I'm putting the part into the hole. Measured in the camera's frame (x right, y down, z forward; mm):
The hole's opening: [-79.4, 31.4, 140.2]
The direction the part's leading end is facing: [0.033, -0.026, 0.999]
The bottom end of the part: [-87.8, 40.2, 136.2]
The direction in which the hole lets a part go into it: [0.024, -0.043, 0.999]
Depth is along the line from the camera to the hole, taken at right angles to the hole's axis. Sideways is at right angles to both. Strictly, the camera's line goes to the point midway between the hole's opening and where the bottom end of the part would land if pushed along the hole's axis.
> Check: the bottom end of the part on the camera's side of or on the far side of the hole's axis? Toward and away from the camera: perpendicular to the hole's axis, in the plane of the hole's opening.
Far side

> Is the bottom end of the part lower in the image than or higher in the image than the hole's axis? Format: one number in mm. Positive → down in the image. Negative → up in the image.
4.2

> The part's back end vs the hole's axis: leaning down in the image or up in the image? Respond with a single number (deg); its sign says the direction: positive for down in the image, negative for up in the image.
-1

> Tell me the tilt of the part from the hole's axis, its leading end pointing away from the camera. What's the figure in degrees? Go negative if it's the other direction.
0
